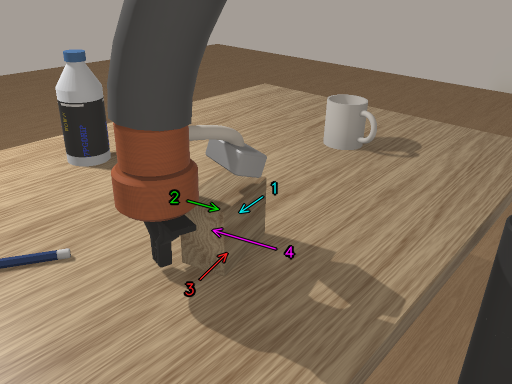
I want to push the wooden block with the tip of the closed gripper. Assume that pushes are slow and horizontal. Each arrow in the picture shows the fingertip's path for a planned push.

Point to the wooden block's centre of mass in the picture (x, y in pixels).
(225, 219)
